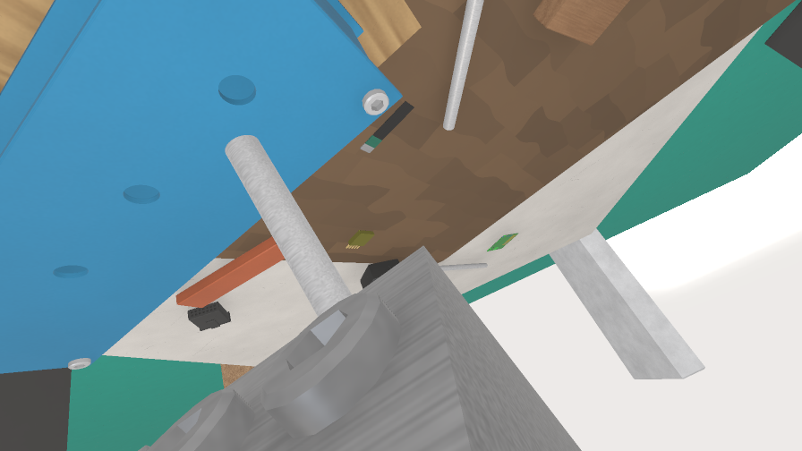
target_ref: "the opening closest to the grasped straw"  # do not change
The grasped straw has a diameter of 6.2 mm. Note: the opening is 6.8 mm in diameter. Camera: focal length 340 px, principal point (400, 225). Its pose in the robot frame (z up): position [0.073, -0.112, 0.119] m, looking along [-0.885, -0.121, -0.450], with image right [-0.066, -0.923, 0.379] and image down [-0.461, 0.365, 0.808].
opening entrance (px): (237, 90)
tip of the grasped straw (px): (242, 147)
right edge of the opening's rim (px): (256, 89)
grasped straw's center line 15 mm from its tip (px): (280, 212)
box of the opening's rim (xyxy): [218, 75, 256, 105]
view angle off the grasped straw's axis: 53 degrees
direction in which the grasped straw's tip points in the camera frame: [-0.55, -0.80, 0.24]
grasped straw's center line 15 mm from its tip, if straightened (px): (258, 212)
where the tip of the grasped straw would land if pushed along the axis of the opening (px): (231, 99)
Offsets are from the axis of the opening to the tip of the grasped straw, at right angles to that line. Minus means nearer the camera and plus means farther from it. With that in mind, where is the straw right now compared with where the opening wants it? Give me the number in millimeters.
+1.9 mm
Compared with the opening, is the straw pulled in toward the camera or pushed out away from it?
Pushed out
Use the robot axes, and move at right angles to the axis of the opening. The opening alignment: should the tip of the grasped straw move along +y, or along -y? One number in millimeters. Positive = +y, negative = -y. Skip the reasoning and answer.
-2.0
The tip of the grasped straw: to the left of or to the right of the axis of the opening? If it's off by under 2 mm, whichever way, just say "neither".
neither
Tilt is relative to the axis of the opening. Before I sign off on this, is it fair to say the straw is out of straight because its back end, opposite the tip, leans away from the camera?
Yes
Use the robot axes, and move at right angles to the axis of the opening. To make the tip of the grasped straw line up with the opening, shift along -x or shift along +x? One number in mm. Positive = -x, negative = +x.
-1.4
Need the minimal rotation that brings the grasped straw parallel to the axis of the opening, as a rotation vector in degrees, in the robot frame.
[-11, 11, 0]
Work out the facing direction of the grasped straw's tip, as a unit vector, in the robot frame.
[0.19, 0.18, -0.96]
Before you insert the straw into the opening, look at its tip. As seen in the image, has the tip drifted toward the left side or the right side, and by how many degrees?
The left side, 13 degrees
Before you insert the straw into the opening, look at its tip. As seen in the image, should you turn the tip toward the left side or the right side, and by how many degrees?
The right side, 13 degrees
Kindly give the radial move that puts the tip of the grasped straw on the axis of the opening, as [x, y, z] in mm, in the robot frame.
[1.4, -2.0, 0.0]
